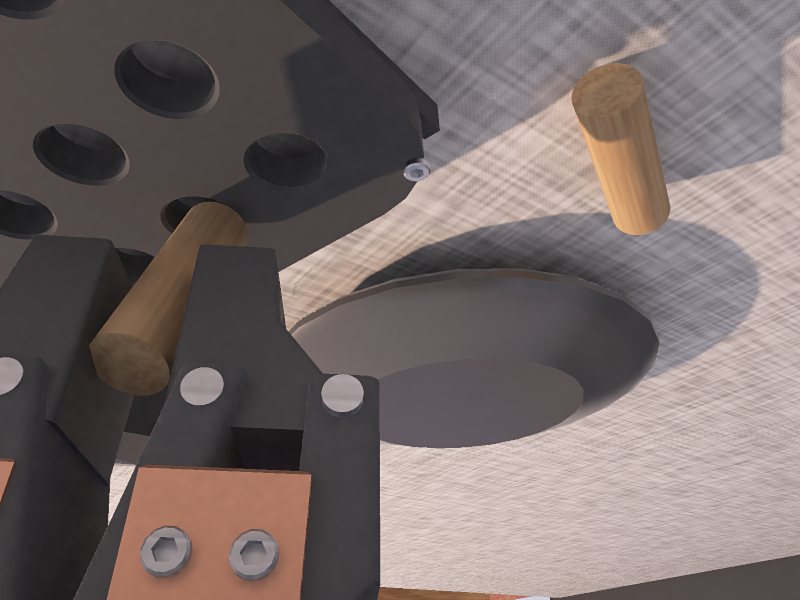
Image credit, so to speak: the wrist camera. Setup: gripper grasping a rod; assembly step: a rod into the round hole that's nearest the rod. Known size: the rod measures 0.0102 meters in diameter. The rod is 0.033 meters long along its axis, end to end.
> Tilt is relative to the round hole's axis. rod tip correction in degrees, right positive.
-15.3
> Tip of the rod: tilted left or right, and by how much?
Right by 15.3°
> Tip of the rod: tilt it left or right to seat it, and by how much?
Left by 15.3°
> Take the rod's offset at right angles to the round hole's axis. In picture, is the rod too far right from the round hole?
Yes
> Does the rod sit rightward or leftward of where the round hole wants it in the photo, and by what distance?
Rightward, 2.6 mm
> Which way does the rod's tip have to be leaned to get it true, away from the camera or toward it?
Toward
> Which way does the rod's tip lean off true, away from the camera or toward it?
Away
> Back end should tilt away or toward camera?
away
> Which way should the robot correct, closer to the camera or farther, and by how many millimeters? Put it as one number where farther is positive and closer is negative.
+1.3 mm
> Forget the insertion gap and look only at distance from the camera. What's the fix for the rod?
Move it away from the camera.
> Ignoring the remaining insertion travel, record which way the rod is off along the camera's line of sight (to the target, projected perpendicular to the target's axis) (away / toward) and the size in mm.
Toward, 1.3 mm
